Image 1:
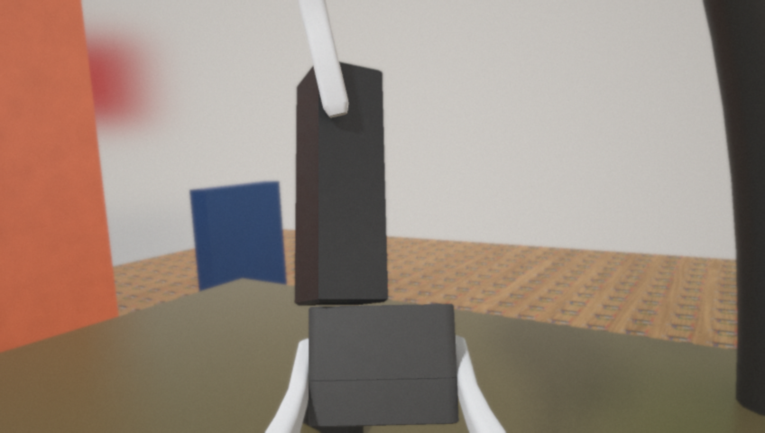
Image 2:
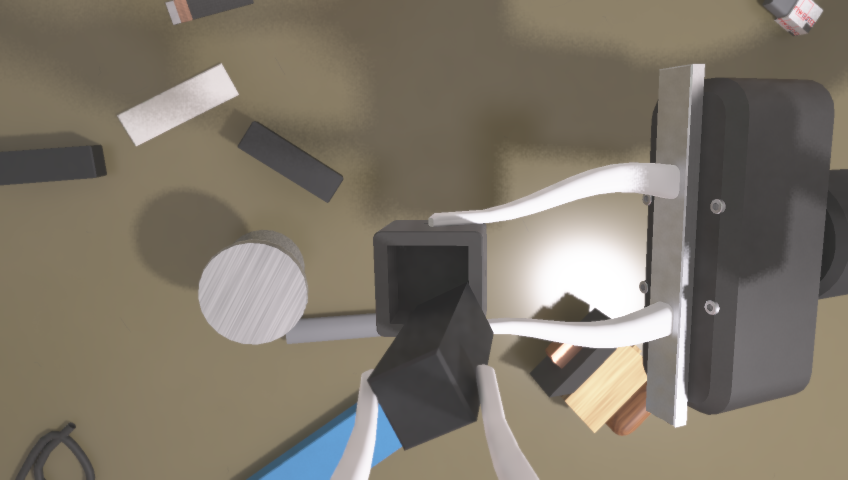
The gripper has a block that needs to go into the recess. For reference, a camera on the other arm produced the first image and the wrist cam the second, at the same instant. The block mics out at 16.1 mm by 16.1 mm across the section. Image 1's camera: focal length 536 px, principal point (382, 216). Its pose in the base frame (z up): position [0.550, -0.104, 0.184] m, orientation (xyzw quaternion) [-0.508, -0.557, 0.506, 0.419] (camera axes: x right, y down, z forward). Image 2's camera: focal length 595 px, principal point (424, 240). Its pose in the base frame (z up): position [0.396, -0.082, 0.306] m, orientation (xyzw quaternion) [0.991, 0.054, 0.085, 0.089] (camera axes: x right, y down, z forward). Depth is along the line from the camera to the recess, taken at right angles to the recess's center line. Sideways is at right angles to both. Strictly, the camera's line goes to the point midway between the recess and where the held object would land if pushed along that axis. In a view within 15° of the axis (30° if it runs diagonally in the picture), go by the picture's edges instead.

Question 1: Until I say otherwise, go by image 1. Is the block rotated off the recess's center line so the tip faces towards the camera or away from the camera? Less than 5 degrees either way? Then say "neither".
neither
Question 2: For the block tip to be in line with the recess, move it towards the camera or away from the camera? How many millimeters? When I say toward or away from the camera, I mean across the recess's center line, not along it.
7 mm away
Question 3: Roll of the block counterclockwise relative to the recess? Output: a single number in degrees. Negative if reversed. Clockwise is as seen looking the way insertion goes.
+27
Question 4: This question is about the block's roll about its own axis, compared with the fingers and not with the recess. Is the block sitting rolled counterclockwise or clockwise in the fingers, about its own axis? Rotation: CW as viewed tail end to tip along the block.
Counterclockwise
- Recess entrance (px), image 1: (381, 305)
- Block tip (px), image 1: (340, 304)
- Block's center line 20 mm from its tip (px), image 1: (339, 216)
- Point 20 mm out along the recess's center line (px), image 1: (379, 222)
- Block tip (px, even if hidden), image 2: (455, 318)
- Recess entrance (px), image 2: (428, 285)
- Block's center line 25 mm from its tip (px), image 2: (442, 348)
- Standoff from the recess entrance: 0 mm
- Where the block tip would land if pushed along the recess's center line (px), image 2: (455, 317)
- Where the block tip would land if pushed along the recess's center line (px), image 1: (340, 306)
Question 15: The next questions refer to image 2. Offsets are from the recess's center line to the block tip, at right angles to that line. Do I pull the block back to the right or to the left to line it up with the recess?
left
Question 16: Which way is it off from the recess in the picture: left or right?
Right
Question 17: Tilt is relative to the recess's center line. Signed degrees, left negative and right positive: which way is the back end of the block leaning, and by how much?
-2°
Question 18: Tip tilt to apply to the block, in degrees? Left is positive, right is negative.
+2°
